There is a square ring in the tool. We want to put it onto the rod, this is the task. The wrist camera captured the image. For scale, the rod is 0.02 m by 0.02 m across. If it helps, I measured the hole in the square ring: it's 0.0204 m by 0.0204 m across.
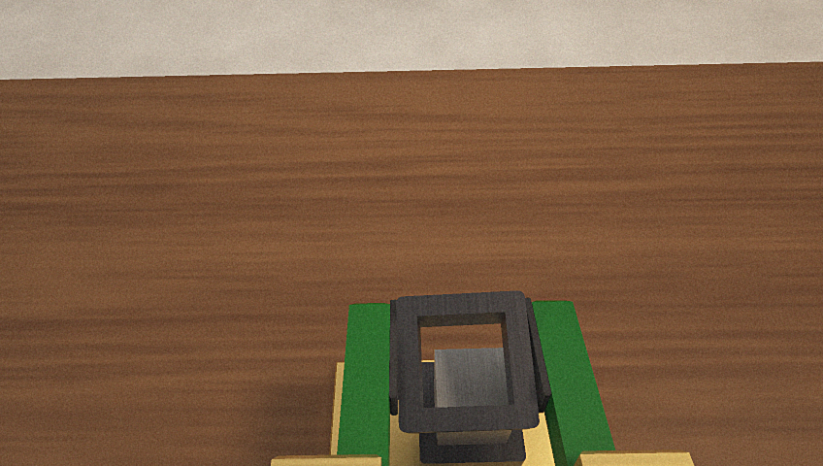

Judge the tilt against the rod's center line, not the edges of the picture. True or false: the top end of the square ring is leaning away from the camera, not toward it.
False

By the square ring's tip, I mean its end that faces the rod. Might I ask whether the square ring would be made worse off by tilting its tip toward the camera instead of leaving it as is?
No

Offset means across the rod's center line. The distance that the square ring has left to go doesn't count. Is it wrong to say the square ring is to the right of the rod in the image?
Yes

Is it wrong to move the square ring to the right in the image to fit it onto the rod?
No

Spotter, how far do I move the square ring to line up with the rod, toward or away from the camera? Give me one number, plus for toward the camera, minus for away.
-1.1 mm

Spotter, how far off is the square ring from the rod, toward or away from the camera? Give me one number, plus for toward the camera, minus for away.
+1.1 mm

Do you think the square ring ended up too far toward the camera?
Yes
